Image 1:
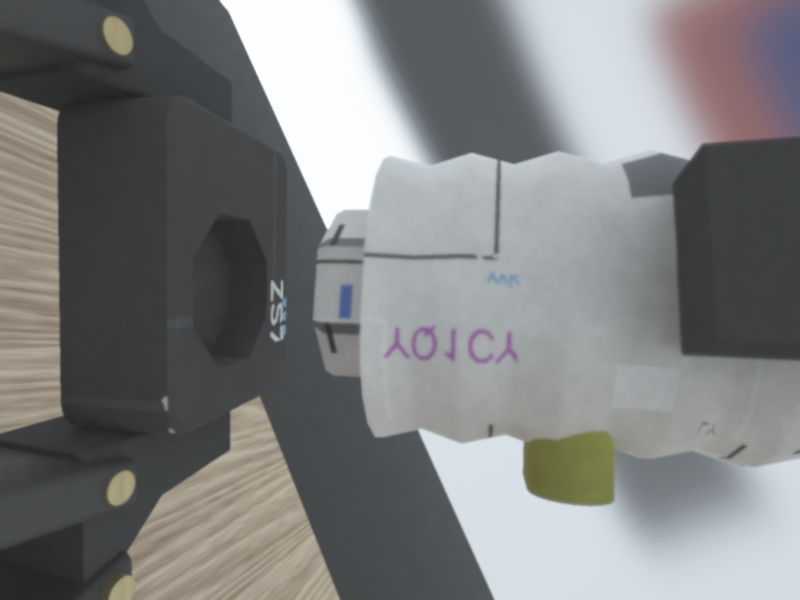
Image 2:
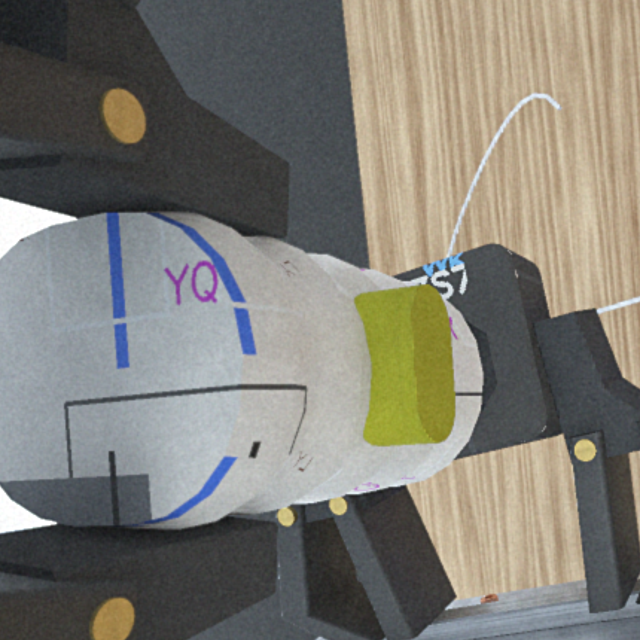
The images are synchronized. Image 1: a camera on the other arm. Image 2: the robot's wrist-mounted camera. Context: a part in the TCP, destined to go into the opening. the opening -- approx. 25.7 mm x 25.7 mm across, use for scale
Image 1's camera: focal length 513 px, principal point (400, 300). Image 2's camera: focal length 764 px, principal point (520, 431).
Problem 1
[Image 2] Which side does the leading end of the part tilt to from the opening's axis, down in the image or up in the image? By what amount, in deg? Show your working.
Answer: Leading end at (392, 386)
50 mm back along its center line: (189, 377)
If it were straight, that would be at (189, 377)
The difference has a component of 0.0 px down in the image
At about 8.03 px/mm, that's 0.0 / 8.03 = 0.0 mm
Its back end leans asin(0.0 / 50) = 0° that way
Answer: 0°
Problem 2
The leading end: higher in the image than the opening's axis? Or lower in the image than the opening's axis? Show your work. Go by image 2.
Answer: Leading end at (392, 386), opening at (437, 374)
Gap along the axis ≈ 20.3 mm
Pushed straight in, it lands at (440, 388)
Its miss has a component of 14.6 px down in the image
Scale that way ≈ 4.75 px/mm
Offset = 14.6 / 4.75 = 3.1 mm
Answer: lower
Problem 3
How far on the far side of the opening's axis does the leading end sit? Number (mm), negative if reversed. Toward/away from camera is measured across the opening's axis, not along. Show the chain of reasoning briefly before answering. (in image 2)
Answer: Image 2: leading end at (392, 386), opening at (437, 374)
Image 1: leading end at (340, 294), opening at (235, 290)
Let g be the gap along the axis, d the offset away from image 2's camera, and s the offset downward in image 2
s ≈ 3.1 mm
In image 2 it looks 8.1 mm out along the axis: 0.45 g + 0.89 d - 0.02 s = 8.1
In image 1 it looks 16.3 mm out along the axis: 0.88 g + 0.12 d - 0.46 s = 16.3
Solving: g = 20.3 mm, d = -1.1 mm
Answer: -1.1
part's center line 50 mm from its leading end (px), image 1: (671, 304)
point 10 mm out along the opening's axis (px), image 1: (288, 292)
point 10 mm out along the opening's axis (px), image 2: (414, 372)
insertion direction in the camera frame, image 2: [0.35, -0.03, 0.94]
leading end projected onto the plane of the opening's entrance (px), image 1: (225, 291)
